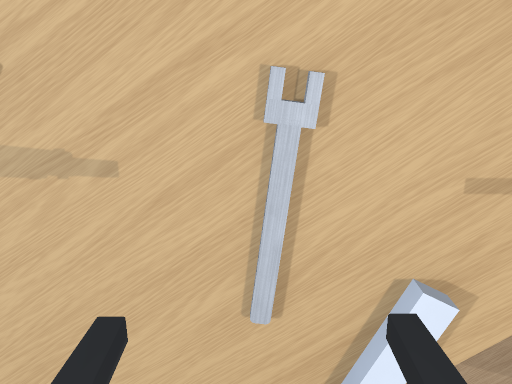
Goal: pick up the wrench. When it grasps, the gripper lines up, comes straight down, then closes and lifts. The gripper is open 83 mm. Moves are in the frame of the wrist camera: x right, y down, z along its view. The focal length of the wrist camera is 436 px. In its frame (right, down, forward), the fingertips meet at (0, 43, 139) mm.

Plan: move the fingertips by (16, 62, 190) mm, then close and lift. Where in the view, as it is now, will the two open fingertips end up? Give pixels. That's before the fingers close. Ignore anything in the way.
(223, 331) and (332, 330)

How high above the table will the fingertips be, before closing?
3 mm

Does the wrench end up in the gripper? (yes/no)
no

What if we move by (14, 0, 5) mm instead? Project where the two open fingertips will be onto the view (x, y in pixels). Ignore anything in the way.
(173, 324) and (424, 321)

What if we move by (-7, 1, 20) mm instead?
(124, 313) and (351, 311)

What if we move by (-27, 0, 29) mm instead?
(79, 305) and (294, 303)
